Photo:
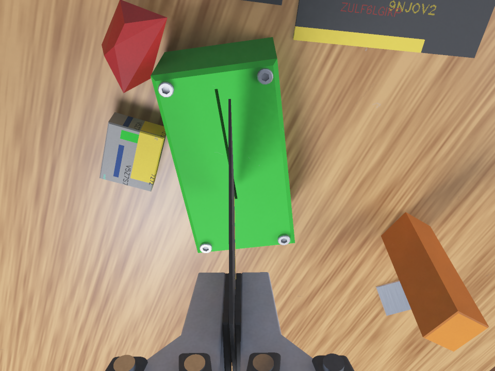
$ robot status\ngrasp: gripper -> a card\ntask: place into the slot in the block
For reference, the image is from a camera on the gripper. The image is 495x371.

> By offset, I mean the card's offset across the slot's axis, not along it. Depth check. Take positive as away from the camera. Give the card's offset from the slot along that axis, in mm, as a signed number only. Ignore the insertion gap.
-4
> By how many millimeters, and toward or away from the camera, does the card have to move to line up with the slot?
4 mm away from the camera.
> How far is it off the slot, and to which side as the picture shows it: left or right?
2 mm to the right
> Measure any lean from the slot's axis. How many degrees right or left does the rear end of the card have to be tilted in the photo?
3.0° left.
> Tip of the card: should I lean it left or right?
Right.
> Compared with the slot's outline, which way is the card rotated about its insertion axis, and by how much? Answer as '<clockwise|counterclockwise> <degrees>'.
clockwise 7.4
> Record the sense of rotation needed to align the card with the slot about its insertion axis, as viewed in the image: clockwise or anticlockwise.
anticlockwise
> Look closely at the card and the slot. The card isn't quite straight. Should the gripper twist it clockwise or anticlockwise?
anticlockwise
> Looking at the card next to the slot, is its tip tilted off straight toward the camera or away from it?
Its tip is tilted off toward the camera.
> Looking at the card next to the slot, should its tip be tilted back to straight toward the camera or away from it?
Its tip should be tilted back away from the camera.
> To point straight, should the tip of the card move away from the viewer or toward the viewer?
away
